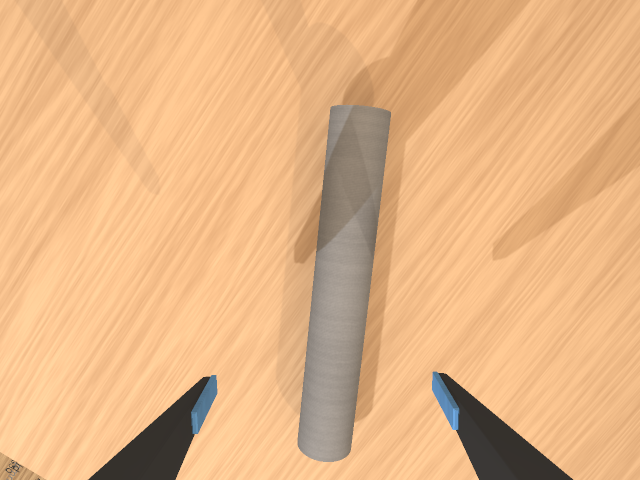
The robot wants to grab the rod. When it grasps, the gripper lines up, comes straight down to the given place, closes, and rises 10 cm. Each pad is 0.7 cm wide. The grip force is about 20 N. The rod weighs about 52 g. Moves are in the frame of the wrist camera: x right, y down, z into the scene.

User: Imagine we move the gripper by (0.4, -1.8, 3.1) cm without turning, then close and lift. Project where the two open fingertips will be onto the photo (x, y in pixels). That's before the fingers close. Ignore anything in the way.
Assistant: (244, 313) and (420, 310)

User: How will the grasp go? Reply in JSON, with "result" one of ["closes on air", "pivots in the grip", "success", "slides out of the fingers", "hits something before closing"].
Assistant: {"result": "success"}
